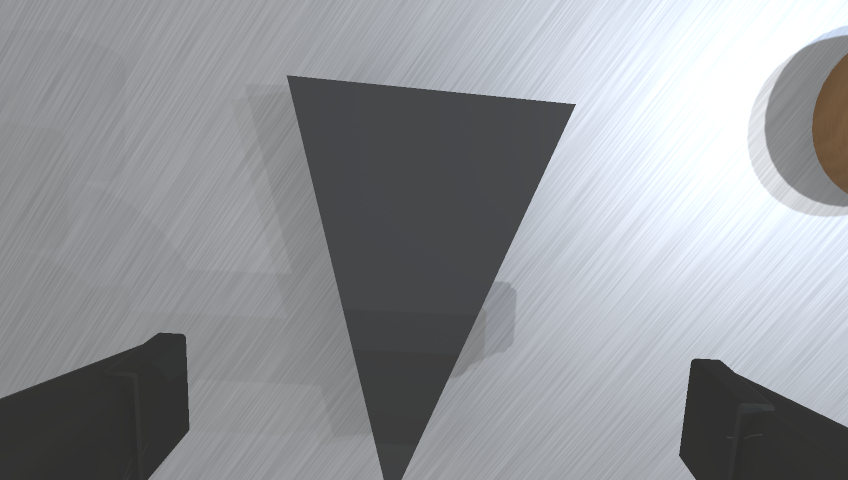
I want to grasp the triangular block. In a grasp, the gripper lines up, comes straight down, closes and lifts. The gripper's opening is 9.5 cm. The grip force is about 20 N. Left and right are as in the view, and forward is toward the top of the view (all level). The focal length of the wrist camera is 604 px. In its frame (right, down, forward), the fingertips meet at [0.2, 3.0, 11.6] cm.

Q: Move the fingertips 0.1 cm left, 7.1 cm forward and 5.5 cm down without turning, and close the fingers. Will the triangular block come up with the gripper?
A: No.

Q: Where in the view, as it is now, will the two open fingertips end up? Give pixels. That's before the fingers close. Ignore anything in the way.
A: [253, 40] and [620, 53]

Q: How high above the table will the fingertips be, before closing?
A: 0.8 cm
